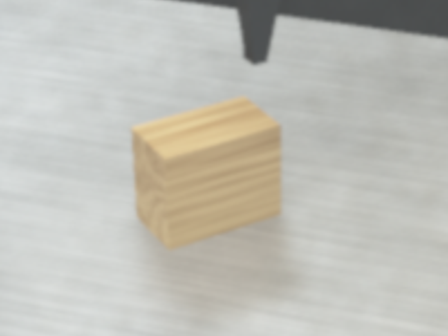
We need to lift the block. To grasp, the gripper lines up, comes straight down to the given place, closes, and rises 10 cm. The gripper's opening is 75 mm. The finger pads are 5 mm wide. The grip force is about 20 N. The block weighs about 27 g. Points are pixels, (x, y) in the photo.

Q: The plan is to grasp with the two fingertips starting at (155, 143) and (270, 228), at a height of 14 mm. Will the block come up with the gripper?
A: Yes
